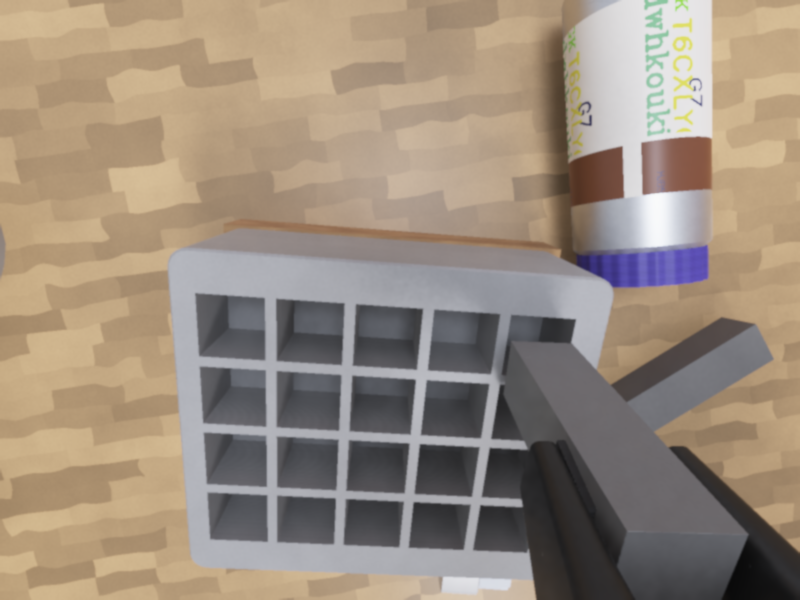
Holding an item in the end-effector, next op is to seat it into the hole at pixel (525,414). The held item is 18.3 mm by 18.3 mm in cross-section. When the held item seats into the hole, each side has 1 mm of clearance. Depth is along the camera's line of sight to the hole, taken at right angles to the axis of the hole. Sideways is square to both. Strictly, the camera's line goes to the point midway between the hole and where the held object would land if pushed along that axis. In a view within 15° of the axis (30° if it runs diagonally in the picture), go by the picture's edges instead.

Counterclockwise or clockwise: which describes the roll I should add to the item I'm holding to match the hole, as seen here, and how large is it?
Clockwise, 2°.
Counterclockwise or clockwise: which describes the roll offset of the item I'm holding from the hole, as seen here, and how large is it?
Counterclockwise, 2°.
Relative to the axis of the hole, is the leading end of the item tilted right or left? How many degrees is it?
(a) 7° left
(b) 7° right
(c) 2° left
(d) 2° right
d
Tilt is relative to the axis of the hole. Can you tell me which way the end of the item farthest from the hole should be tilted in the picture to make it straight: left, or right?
Right
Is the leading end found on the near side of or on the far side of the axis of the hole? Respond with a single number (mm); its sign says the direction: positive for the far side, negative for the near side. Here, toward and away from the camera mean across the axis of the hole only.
-14.4
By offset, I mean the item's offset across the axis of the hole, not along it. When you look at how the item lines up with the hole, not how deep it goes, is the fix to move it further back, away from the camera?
Yes
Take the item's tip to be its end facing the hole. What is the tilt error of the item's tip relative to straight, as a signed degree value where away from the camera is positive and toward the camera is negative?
-2°
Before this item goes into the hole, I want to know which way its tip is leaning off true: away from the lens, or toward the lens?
Toward the lens
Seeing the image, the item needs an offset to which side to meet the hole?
The left
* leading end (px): (536, 369)
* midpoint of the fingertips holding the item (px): (600, 466)
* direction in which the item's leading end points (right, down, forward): [-0.01, -0.33, 0.94]
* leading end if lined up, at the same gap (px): (529, 420)
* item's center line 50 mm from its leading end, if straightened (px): (625, 485)
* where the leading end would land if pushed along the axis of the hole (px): (532, 364)
